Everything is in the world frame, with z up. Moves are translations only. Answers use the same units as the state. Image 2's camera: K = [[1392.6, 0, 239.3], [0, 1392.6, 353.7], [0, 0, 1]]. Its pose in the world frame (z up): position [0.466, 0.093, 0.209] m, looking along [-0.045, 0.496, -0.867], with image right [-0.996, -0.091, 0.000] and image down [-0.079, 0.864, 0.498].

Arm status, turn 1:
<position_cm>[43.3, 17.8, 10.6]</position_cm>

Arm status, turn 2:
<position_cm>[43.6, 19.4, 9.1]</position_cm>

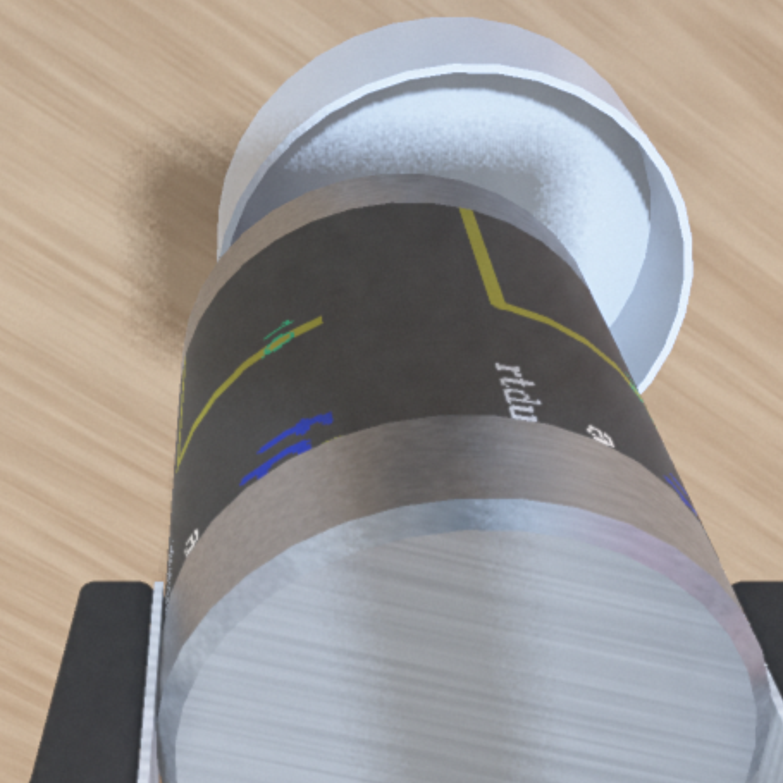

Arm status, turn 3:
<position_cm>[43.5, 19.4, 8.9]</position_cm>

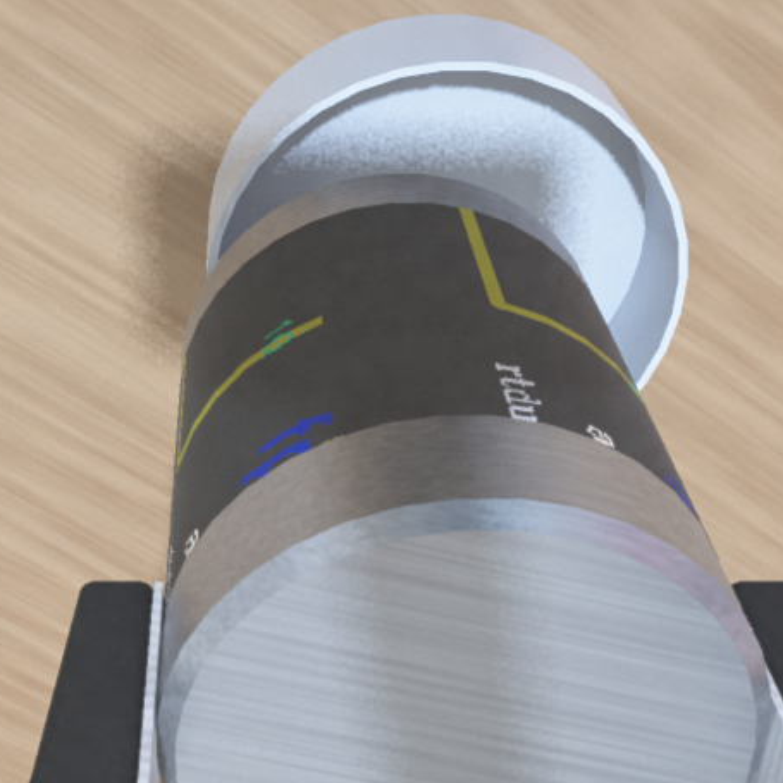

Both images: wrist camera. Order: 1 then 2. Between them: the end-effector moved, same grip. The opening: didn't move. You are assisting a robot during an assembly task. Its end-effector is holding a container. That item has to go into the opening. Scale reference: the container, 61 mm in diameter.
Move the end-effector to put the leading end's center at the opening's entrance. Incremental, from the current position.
[-0.8, -0.7, -0.8]
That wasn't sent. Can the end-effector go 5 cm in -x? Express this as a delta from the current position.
[-5.0, 0.0, 0.0]
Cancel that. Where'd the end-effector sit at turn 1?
[43.3, 17.8, 10.6]
